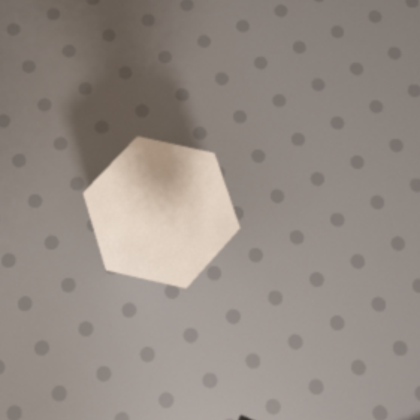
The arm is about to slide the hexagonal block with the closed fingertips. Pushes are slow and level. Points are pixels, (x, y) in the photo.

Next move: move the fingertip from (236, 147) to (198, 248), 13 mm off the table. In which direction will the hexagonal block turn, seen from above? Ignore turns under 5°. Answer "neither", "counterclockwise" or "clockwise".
clockwise
